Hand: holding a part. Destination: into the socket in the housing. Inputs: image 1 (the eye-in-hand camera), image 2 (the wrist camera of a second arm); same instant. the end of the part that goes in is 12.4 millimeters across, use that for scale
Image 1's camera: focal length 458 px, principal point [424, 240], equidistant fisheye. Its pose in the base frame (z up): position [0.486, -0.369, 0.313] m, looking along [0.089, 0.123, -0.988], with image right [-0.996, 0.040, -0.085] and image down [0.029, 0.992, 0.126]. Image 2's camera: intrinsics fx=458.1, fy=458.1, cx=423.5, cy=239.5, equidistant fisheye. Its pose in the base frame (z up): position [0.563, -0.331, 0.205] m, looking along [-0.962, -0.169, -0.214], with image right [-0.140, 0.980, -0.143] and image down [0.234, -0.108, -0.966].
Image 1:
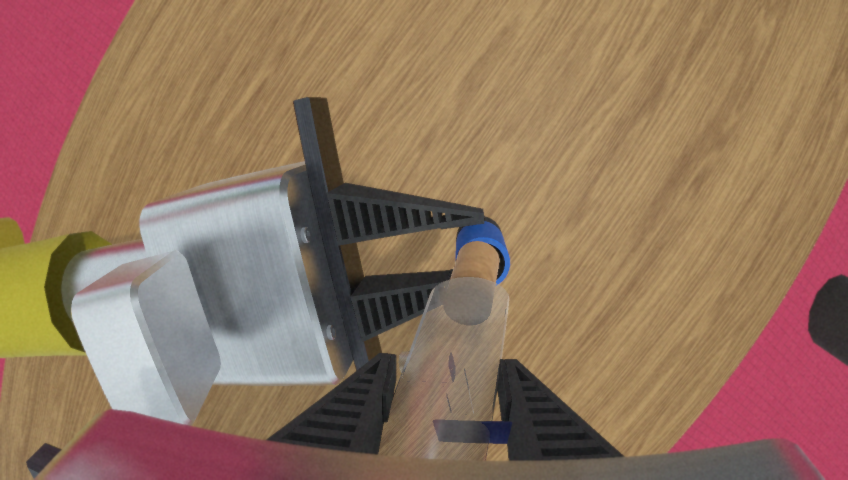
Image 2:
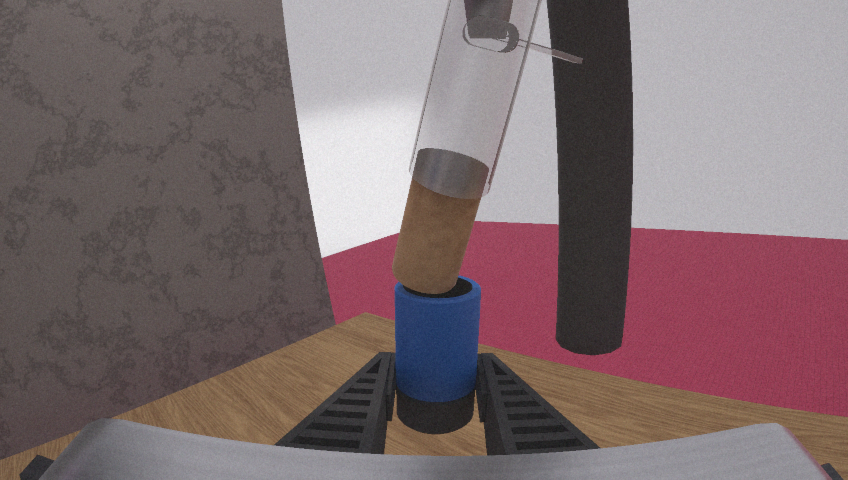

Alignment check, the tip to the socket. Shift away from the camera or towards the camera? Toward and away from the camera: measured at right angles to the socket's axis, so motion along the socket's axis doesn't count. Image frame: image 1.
Away

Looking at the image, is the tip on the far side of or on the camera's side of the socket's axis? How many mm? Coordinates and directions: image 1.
Camera's side, 3 mm

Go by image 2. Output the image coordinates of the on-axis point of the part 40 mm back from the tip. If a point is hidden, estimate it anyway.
[478, 61]

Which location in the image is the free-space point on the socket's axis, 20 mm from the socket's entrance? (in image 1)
[486, 289]

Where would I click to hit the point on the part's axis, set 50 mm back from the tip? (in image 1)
[447, 386]

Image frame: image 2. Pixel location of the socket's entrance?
[437, 285]

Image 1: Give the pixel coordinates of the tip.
[478, 258]

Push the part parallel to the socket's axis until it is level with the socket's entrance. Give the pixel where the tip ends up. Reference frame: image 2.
[423, 287]

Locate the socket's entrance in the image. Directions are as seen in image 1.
[482, 264]

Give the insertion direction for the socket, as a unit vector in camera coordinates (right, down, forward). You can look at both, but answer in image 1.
[0.08, -0.28, 0.96]

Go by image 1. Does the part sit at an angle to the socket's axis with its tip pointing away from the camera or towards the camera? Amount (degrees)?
Towards, 13 degrees

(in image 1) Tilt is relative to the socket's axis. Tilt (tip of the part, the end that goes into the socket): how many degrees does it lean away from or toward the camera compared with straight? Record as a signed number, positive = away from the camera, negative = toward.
-13°

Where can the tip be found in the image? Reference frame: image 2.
[423, 276]

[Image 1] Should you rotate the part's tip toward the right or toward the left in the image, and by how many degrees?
Toward the left, 11°

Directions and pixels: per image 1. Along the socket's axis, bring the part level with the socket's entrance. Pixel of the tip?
[478, 256]

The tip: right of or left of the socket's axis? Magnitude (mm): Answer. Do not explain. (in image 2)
Left, 3 mm
